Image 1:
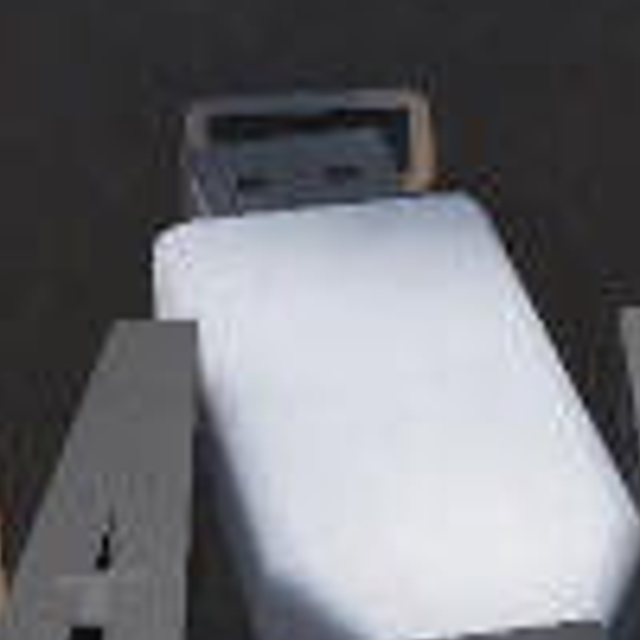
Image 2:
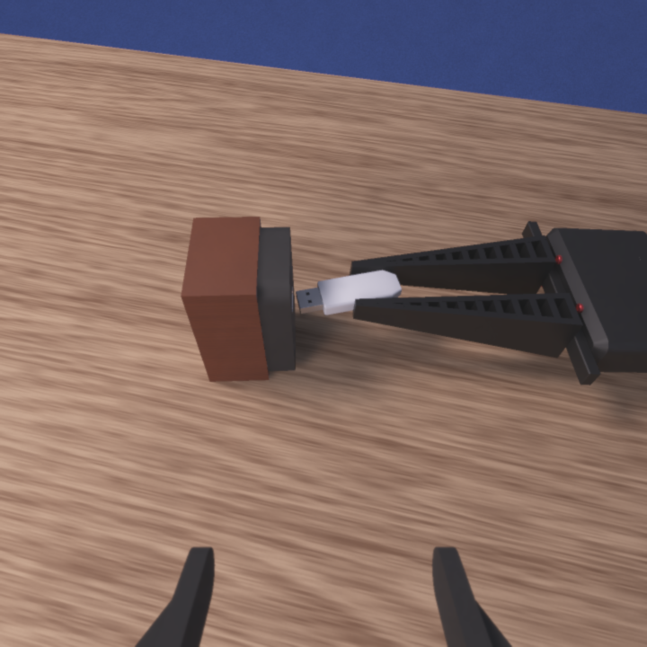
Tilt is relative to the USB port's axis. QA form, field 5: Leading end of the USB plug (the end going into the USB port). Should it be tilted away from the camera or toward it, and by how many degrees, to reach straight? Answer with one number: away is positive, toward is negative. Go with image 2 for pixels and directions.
6°
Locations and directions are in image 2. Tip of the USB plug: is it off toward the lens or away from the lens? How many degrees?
Toward the lens, 6°
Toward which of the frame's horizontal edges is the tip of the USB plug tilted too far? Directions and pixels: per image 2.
Toward the bottom edge
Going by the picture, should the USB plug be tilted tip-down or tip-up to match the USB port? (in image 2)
tip-up
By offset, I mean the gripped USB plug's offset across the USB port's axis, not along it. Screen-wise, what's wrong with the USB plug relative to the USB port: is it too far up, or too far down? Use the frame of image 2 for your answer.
It's too far down on the screen.
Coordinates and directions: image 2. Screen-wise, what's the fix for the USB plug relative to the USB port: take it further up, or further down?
Take it further up on the screen.
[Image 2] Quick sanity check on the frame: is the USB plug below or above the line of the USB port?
Below
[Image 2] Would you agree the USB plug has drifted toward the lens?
Yes
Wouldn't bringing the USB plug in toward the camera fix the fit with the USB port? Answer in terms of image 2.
No
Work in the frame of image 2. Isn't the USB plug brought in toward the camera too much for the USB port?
Yes
